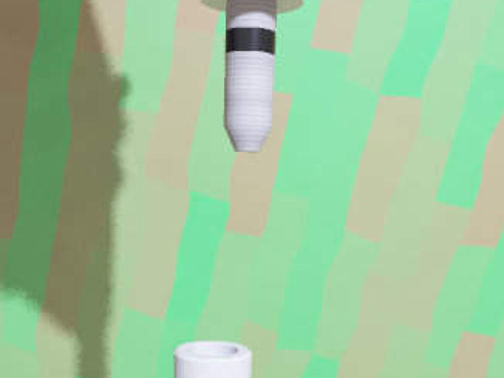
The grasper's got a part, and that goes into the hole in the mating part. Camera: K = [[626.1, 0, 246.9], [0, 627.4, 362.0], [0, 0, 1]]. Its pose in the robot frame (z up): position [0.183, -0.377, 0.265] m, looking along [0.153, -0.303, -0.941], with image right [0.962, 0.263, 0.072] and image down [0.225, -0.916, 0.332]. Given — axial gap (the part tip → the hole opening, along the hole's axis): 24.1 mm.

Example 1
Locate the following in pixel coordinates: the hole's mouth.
(212, 349)
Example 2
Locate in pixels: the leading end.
(247, 151)
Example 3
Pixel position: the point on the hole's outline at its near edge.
(212, 355)
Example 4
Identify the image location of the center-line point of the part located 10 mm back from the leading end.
(250, 58)
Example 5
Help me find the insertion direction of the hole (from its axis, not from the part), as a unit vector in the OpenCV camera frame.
[-0.03, 0.96, 0.27]
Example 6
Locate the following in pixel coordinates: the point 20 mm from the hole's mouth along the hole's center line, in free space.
(216, 186)
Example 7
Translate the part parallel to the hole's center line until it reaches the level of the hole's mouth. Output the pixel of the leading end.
(240, 350)
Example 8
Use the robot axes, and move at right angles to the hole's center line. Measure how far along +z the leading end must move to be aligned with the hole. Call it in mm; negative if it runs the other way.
0
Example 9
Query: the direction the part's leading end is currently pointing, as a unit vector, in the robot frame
[0.23, -0.97, 0.06]
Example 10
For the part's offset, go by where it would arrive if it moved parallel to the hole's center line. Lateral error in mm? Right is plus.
4 mm
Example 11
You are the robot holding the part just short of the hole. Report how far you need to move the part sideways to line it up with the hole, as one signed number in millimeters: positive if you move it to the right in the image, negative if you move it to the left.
-4 mm
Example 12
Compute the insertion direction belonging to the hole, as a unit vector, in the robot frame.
[0.23, -0.97, 0.06]
